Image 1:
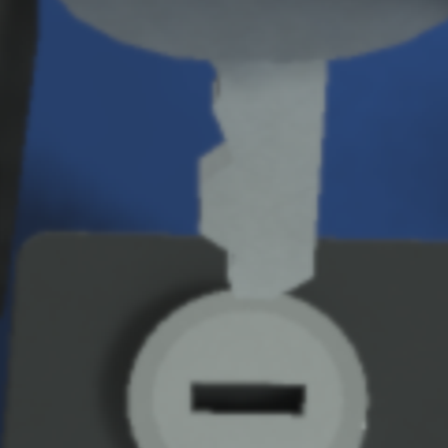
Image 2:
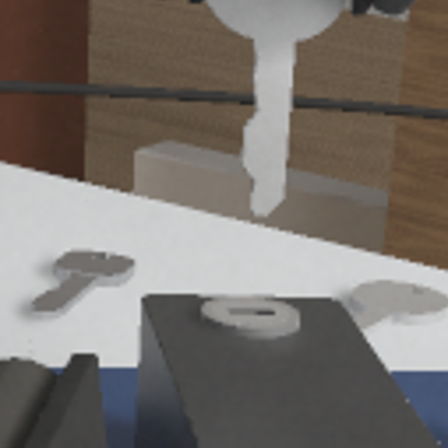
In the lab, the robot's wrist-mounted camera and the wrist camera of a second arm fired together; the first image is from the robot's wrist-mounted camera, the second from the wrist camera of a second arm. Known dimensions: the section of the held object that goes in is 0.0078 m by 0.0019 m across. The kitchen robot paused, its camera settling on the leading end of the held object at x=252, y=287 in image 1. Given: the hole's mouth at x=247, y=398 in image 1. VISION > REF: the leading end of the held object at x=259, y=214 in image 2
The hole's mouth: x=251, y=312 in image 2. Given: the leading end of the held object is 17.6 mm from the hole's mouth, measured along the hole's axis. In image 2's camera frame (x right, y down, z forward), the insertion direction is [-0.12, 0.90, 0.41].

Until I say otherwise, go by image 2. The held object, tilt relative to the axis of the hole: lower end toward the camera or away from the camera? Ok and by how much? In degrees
toward, 4 deg
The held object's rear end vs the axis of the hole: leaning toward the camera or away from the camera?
away
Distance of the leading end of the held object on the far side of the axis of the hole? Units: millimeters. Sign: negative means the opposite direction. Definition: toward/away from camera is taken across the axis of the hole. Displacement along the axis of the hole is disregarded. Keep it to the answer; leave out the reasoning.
1
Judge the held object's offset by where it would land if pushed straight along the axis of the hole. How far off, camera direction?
1 mm too far from the camera.
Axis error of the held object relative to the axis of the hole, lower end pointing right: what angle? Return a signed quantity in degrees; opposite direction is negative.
0
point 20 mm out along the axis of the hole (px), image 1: x=249, y=282
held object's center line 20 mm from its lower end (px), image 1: x=257, y=129
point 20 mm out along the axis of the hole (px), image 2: x=259, y=202
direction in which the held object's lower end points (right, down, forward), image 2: [-0.11, 0.93, 0.35]
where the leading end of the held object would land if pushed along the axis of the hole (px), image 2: x=251, y=310
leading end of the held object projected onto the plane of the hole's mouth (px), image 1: x=251, y=389
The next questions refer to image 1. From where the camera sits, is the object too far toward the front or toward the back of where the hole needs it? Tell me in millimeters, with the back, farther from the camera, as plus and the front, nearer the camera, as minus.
+1 mm
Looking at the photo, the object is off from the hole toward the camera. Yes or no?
No
